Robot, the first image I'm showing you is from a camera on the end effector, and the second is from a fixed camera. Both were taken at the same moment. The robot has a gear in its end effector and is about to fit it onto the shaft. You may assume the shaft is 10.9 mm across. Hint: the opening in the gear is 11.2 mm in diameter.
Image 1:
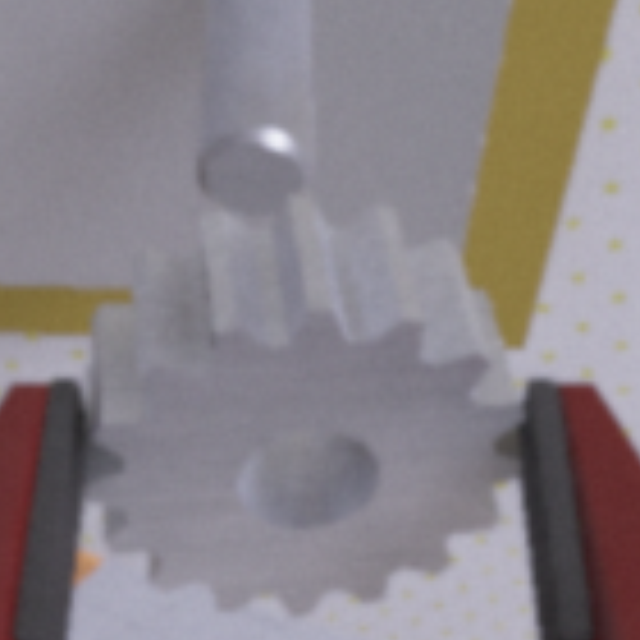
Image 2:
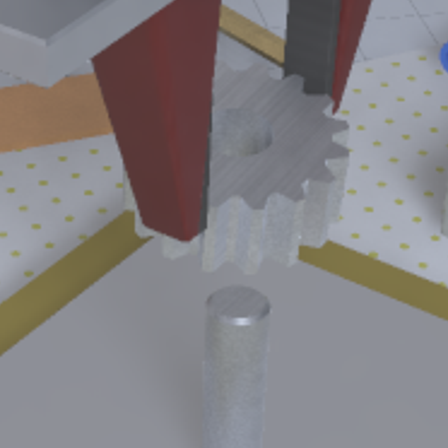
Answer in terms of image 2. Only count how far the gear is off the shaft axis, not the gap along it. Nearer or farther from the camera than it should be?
nearer
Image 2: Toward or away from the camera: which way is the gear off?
Toward the camera
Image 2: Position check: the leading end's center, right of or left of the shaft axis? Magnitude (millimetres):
left, 1.8 mm
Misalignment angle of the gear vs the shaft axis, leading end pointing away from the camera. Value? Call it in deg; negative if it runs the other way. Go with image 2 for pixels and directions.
9
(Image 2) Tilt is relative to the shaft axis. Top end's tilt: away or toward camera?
toward
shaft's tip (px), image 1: (254, 181)
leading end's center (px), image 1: (290, 365)
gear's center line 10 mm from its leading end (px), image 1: (304, 451)
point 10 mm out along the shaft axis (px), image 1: (252, 257)
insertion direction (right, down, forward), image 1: [0.00, -0.81, 0.59]
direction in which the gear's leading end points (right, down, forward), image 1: [-0.12, -0.73, 0.68]
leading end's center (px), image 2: (231, 197)
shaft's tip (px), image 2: (238, 301)
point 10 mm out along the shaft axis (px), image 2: (240, 252)
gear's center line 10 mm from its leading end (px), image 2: (236, 148)
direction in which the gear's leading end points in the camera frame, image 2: [-0.05, 0.63, 0.78]
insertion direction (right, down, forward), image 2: [-0.02, 0.74, 0.67]
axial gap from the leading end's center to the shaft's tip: 22.5 mm
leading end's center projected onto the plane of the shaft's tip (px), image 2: (227, 312)
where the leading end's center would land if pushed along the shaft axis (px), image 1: (292, 181)
